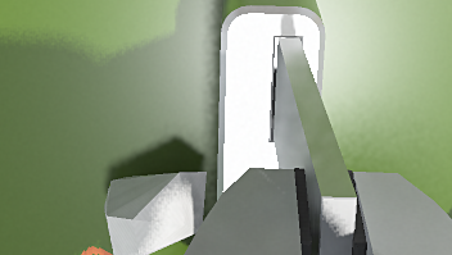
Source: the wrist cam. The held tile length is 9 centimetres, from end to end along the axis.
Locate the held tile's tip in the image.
(286, 88)
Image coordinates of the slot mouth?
(285, 90)
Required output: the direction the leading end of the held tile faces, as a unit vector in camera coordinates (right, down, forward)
[-0.01, -0.34, 0.94]
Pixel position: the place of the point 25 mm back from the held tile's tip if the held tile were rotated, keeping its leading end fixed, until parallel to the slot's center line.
(291, 127)
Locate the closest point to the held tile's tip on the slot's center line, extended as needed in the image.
(286, 92)
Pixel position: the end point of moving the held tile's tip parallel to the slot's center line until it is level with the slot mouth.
(285, 86)
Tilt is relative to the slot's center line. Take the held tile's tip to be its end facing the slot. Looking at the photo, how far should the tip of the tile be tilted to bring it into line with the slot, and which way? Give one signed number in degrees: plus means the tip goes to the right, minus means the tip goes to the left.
1.8°
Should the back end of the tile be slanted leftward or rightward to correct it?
It should be slanted leftward.
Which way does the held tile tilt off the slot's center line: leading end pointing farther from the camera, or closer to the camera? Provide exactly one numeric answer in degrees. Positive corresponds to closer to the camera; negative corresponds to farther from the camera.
-1.1
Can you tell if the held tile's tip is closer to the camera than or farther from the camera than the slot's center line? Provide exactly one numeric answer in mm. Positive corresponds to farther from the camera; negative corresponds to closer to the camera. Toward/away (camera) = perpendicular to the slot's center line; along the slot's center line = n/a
-1
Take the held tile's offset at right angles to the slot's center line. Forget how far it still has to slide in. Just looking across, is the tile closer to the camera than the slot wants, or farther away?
closer
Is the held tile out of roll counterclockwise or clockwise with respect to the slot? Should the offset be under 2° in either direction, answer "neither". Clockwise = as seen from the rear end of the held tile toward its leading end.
neither
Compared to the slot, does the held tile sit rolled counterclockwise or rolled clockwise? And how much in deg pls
0.0°
